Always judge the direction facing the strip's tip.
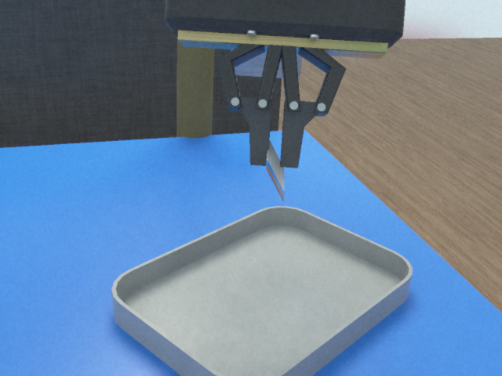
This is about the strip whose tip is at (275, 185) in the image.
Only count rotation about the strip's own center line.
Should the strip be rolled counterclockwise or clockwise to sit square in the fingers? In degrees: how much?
clockwise, 28 degrees
